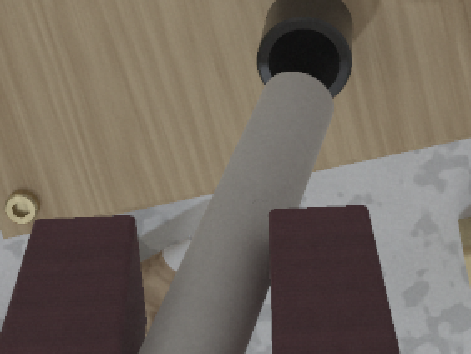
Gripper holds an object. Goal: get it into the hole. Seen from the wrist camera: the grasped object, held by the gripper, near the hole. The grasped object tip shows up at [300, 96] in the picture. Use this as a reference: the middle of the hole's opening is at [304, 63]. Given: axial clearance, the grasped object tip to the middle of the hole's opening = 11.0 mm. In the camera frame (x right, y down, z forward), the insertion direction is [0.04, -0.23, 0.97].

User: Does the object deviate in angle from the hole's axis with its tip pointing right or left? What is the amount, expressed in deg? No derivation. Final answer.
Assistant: right, 10 degrees
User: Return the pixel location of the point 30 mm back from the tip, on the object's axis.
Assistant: [225, 274]
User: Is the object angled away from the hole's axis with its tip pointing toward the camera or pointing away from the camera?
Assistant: toward
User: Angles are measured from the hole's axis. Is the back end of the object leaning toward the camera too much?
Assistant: No
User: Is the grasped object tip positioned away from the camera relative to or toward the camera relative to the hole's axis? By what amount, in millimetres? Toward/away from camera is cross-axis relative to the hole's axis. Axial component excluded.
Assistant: 0.0 mm
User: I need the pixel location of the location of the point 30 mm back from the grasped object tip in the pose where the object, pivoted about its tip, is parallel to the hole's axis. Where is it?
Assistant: [283, 219]
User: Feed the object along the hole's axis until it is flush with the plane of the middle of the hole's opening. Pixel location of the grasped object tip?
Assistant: [305, 63]
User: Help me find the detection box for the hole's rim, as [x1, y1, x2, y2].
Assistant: [268, 29, 340, 96]
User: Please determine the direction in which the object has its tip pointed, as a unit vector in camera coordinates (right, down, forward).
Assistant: [0.24, -0.44, 0.87]
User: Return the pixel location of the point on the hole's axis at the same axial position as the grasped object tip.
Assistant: [299, 96]
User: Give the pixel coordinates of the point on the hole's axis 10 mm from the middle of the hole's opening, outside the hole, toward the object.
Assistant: [299, 92]
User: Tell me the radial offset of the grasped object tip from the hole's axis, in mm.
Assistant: 0.1 mm
